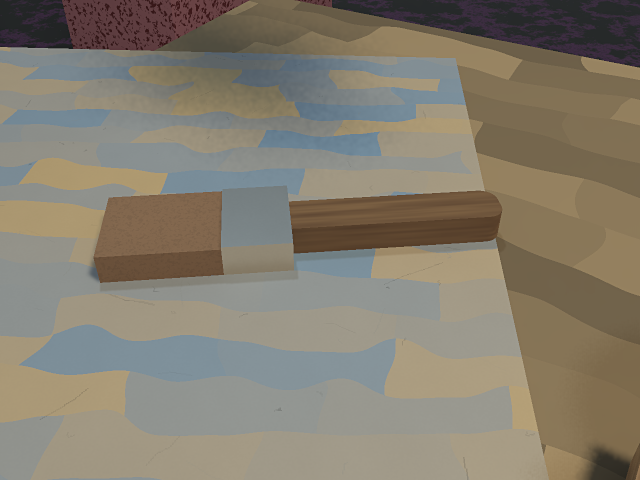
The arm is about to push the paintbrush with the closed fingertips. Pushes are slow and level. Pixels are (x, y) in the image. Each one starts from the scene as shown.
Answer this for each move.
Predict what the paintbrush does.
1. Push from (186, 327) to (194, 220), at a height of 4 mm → It slides, and turns clockwise by about 25° (seen from above).
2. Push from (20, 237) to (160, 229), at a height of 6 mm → It slides along with almost no turn.
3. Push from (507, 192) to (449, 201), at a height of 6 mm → It slides along with almost no turn.
